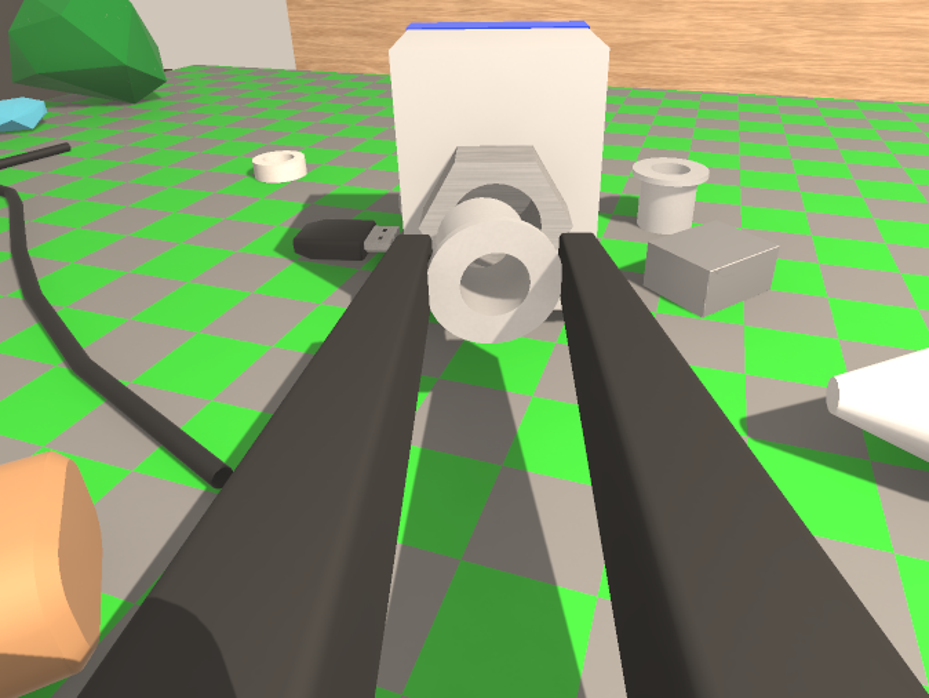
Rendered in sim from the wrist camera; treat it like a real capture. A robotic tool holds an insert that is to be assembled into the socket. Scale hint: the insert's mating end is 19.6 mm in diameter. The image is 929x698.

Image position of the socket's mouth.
(495, 227)

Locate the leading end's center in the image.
(481, 239)

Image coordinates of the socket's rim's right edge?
(541, 227)

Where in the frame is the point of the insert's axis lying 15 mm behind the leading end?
(490, 270)

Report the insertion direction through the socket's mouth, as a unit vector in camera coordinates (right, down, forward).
[-0.01, -0.47, 0.88]

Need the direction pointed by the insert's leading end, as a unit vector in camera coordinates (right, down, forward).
[-0.15, -0.47, 0.87]

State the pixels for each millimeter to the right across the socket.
4.4

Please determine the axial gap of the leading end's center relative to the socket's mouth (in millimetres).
6.7

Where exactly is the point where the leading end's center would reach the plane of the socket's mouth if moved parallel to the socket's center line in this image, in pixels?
(481, 227)
